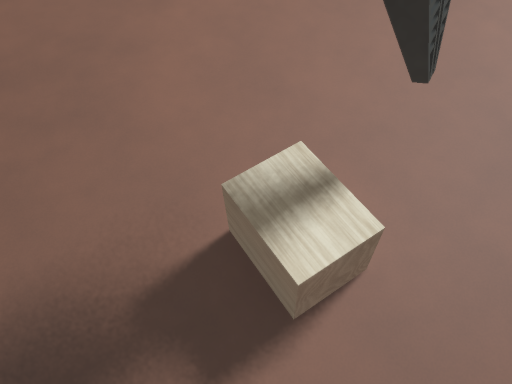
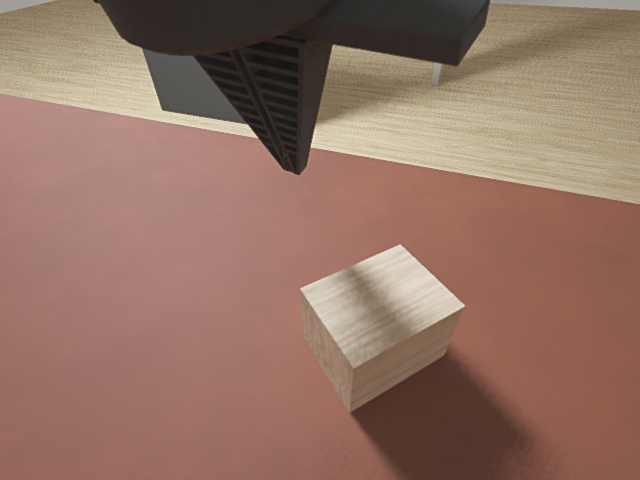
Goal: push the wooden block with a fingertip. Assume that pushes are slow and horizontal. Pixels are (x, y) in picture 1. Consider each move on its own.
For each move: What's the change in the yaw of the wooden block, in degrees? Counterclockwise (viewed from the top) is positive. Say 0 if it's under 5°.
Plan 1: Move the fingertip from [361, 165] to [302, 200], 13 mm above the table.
34
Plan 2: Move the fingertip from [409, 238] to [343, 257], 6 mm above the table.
-38
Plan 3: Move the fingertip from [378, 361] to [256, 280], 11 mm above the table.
-47
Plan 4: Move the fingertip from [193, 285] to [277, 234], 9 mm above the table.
-35
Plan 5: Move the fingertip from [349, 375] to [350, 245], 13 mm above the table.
27
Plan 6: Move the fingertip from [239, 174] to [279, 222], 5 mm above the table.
0
